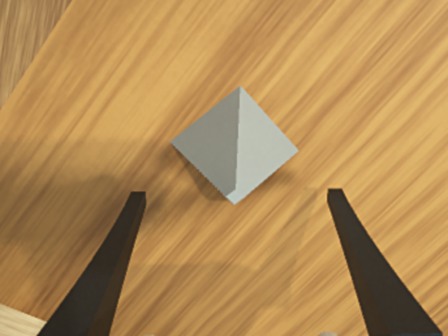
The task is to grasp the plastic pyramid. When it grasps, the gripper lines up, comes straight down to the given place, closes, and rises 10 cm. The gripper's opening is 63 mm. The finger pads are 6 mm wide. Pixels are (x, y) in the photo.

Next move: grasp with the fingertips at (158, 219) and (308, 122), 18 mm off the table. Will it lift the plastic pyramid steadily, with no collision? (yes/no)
yes
